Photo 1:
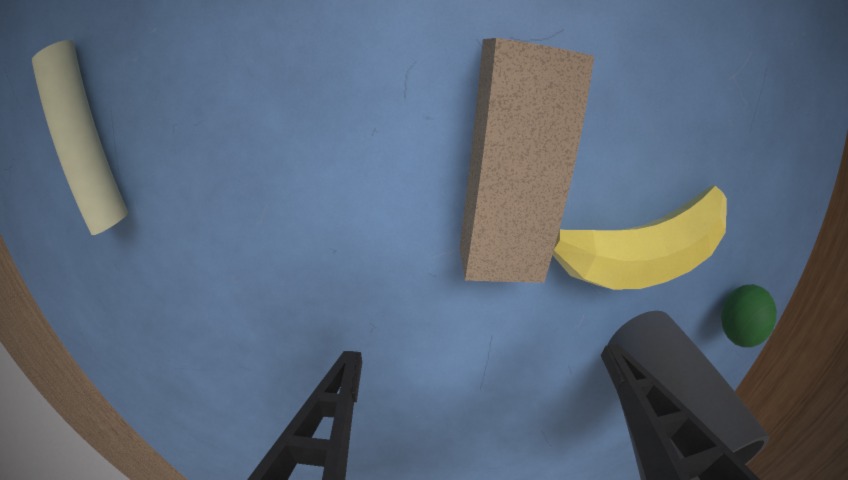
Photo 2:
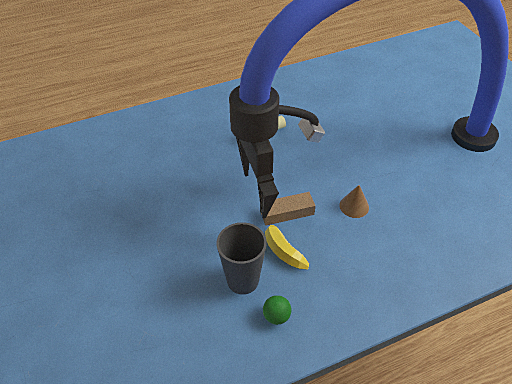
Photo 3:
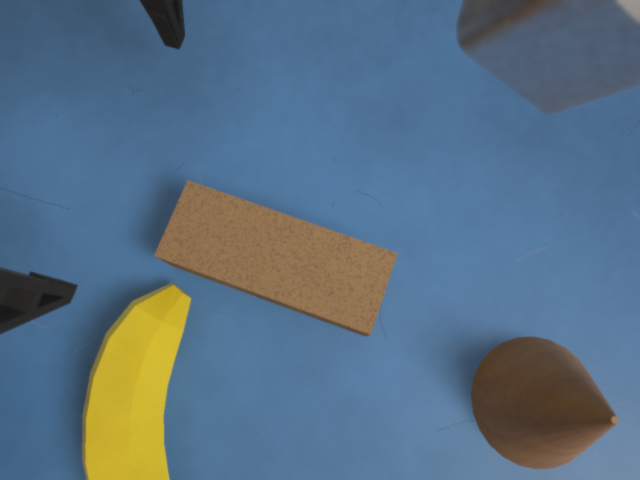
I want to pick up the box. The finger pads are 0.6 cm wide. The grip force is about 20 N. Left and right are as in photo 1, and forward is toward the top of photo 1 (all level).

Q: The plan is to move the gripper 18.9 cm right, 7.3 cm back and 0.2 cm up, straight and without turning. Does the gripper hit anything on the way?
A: Yes.

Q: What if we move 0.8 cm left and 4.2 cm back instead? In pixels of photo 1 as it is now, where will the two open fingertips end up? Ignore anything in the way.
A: (355, 417) and (558, 412)

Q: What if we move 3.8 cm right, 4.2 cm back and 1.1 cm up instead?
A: (460, 439) and (647, 416)
